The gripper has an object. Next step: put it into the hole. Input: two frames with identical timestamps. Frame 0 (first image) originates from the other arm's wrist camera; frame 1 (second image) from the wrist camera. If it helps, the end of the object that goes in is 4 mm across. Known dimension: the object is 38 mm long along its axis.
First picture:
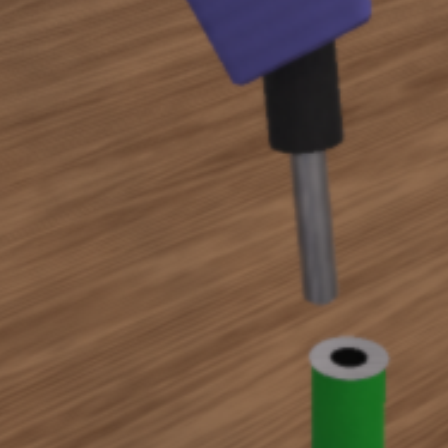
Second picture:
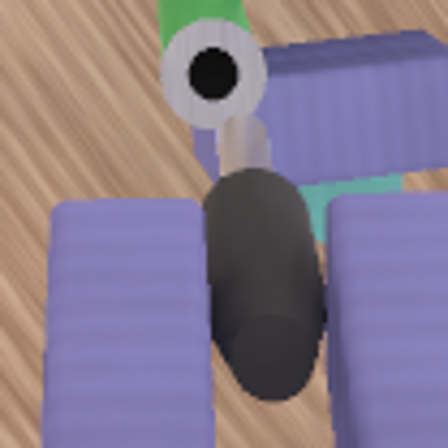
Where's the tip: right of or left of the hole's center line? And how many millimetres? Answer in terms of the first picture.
Left, 3.1 mm

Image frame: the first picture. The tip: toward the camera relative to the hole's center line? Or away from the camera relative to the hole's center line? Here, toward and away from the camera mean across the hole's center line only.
Toward

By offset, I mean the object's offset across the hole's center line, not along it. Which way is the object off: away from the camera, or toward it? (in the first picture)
toward

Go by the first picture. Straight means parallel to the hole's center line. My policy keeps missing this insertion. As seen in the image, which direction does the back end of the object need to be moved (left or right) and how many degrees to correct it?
Right, 5 degrees

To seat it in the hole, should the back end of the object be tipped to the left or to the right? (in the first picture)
right

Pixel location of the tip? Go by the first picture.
(321, 299)

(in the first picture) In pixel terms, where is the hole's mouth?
(348, 357)

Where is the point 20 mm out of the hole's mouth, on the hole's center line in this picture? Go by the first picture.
(350, 188)

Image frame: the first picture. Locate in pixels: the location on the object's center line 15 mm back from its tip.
(308, 167)

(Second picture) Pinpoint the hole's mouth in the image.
(213, 74)

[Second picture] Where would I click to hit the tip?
(241, 136)

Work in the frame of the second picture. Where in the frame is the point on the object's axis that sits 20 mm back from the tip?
(256, 237)

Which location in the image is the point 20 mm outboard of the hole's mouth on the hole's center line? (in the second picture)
(226, 134)

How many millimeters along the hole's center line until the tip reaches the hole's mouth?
7.9 mm

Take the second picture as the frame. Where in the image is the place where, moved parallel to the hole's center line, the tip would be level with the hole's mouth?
(236, 112)

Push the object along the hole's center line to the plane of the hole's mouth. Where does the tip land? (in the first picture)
(320, 365)

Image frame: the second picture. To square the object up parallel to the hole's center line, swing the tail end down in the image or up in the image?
Up

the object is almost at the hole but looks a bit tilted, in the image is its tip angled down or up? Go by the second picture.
its tip is angled up.

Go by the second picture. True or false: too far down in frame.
True
